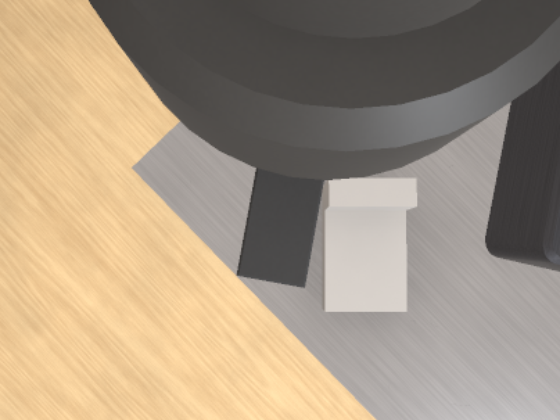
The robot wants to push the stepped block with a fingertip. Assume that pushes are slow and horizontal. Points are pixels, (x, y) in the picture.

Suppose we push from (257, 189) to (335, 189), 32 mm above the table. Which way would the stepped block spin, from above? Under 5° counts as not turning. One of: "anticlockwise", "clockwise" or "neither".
clockwise
